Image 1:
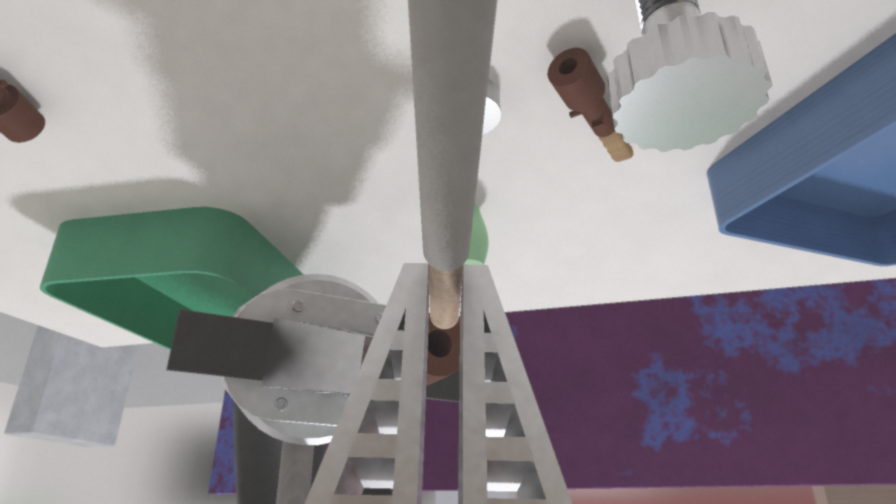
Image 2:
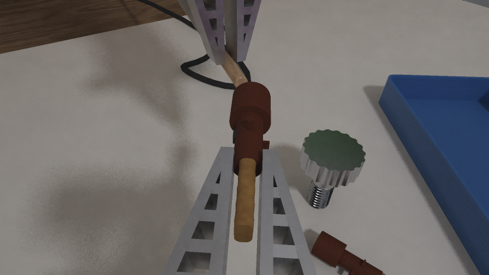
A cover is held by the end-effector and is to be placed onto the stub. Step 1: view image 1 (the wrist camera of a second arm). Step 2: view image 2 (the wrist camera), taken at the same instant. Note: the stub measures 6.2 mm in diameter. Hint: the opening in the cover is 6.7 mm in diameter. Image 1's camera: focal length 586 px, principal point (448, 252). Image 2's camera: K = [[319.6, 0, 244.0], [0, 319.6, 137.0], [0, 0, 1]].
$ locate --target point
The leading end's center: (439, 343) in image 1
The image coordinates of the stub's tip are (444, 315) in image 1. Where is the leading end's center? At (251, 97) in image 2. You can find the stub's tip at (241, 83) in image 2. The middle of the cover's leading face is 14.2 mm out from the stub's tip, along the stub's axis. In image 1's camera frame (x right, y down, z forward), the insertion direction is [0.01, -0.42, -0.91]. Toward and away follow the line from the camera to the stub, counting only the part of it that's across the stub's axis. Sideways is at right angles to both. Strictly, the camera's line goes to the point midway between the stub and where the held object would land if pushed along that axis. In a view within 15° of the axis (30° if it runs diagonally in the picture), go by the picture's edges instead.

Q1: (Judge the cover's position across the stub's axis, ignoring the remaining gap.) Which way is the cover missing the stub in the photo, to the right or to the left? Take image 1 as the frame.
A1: It's missing it to the left.
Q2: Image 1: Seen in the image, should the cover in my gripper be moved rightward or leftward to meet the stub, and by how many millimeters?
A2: Rightward, 1 mm
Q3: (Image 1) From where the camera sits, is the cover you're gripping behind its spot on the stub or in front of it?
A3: In front
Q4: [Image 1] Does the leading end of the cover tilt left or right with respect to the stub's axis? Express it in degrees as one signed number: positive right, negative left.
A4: +24
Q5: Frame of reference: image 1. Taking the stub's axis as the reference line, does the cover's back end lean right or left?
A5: left
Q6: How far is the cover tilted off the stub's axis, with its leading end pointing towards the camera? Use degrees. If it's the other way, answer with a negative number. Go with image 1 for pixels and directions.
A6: +1
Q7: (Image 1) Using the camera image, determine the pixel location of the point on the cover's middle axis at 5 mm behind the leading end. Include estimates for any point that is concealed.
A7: (430, 348)
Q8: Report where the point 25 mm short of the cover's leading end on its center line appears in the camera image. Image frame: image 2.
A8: (249, 138)
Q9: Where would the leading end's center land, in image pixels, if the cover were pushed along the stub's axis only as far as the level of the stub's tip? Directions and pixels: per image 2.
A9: (239, 79)
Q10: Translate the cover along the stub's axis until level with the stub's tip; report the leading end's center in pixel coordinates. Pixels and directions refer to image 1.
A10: (439, 324)
